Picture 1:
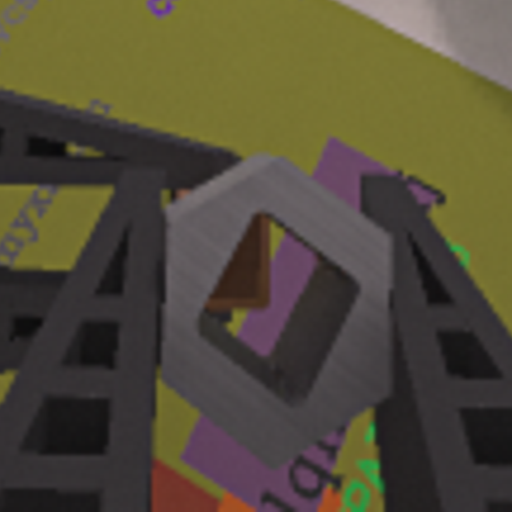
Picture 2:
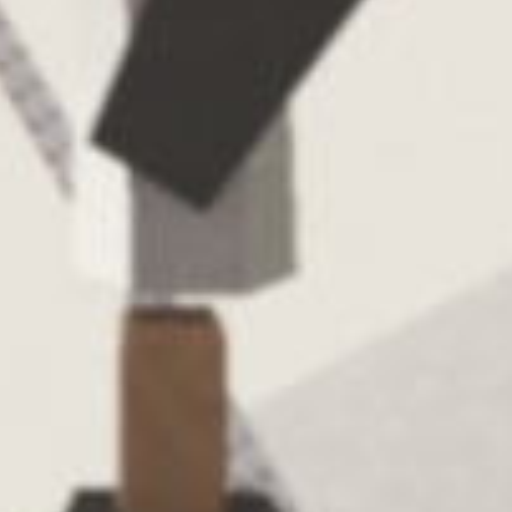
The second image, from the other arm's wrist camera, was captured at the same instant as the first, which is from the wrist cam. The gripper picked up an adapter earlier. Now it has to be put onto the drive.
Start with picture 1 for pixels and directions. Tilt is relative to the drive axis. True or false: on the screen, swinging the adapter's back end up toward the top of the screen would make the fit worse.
True

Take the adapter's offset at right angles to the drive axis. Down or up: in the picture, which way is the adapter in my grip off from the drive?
down

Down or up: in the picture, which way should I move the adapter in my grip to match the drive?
up

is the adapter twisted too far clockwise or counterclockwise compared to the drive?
clockwise

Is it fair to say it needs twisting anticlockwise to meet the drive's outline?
Yes

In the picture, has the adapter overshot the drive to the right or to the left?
It has overshot to the right.

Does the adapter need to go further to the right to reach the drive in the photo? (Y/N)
N

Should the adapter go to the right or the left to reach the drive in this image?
The left
